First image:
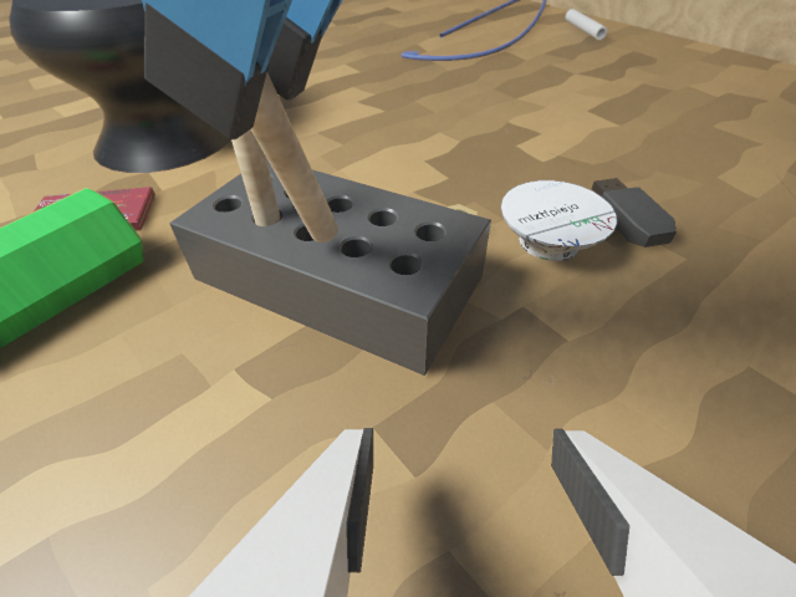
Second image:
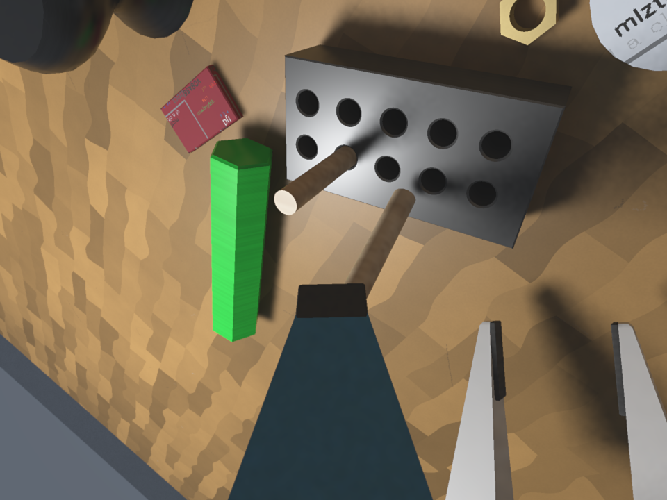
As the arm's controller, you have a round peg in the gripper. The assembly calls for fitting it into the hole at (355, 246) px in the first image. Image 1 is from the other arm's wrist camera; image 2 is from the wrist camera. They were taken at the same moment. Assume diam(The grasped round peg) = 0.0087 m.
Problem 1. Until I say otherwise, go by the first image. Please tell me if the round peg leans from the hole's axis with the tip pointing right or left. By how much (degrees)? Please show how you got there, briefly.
Tip at x=324, y=230
30 mm back along its center line: x=289, y=163
If it were straight, that would be at x=309, y=138
The difference has a component of 21.9 px left
At about 3.96 px/mm, that's 21.9 / 3.96 = 5.5 mm
Its tail end leans asin(5.5 / 30) = 11° that way, so its tip points right
So: 11 degrees right
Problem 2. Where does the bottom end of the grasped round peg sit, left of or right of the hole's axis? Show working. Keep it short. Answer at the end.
Tip at x=324, y=230, hole at x=355, y=246
Gap along the axis ≈ 7.5 mm
Pushed straight in, it lands at x=327, y=249
Its miss has a component of 28.6 px left
Scale that way ≈ 3.13 px/mm
Offset = 28.6 / 3.13 = 9.1 mm
So: Left
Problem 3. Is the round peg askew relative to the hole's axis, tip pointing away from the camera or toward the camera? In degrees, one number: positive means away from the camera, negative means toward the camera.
17
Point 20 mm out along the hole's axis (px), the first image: x=350, y=192
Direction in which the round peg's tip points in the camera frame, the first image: [0.15, 0.43, 0.89]
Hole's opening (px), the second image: x=432, y=181
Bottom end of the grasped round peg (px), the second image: x=404, y=197
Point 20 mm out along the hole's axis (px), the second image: x=414, y=204
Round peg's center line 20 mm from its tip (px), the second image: x=383, y=237
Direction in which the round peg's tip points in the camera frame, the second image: [0.44, -0.75, 0.49]
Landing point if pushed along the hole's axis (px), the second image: x=411, y=189
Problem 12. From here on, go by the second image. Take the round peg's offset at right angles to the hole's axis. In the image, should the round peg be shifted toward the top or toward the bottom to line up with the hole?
Toward the top
